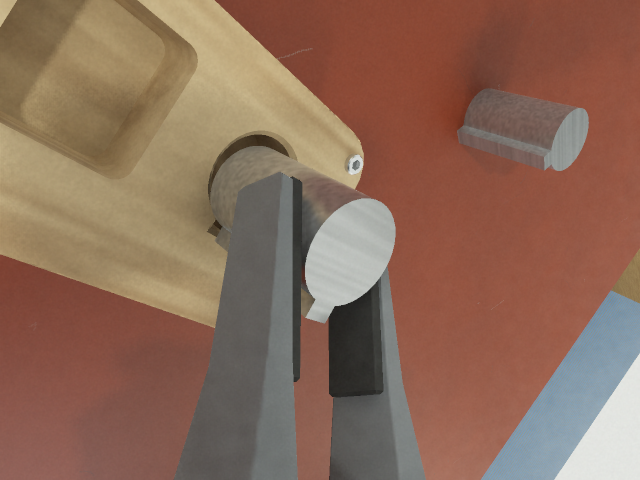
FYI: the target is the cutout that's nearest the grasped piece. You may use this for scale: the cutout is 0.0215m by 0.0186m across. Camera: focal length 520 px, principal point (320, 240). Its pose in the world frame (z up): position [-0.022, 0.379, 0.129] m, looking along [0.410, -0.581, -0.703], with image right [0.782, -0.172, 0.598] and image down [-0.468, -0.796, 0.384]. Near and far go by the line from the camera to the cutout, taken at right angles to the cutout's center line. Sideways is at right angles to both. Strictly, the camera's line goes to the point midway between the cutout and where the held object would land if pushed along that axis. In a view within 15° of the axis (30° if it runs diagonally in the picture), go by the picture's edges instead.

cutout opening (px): (256, 182)
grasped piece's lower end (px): (252, 191)
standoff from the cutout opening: 1.3 mm
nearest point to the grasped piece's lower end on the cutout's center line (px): (259, 184)
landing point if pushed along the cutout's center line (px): (249, 189)
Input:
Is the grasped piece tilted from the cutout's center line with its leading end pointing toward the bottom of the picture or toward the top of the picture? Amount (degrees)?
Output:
0 deg
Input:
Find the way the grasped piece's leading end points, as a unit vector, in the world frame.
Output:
[0.00, 0.00, -1.00]
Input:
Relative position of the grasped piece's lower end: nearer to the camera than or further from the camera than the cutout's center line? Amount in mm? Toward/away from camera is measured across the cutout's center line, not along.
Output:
0.5 mm nearer
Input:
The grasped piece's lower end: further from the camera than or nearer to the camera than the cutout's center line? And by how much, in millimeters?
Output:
0.5 mm nearer
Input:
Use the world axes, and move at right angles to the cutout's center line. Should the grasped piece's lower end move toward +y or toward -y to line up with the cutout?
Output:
+y
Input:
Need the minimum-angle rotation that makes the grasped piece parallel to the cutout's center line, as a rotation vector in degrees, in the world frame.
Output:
[0, 0, 0]
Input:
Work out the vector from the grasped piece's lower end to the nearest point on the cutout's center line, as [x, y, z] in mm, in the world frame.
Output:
[1.8, 0.7, 0.0]
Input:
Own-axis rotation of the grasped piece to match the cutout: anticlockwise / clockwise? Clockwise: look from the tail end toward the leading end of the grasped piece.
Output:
clockwise
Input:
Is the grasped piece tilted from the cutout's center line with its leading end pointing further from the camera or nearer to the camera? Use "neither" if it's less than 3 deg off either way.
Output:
neither
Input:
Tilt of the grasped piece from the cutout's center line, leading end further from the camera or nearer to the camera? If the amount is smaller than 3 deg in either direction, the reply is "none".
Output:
none
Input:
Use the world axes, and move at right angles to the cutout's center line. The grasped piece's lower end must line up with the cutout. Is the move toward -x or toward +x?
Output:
+x
